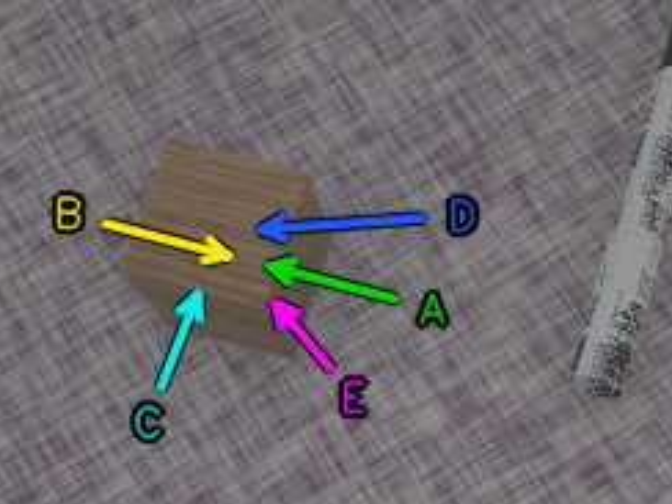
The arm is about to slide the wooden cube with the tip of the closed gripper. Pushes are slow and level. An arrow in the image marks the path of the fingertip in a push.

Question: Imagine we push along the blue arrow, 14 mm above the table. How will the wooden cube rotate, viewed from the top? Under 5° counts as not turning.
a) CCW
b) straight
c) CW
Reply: a
